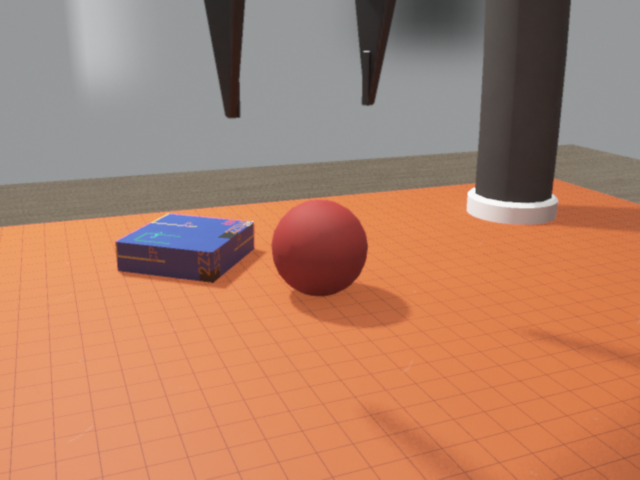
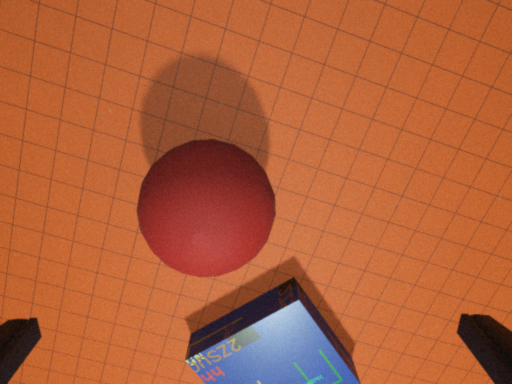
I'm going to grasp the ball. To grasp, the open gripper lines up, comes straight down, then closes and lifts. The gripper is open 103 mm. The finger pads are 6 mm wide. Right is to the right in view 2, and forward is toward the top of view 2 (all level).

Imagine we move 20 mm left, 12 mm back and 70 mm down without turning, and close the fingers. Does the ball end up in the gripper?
No.

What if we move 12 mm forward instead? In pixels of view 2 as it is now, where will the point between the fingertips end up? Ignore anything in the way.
(250, 284)

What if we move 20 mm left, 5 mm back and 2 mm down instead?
(171, 334)

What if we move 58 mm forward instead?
(249, 76)
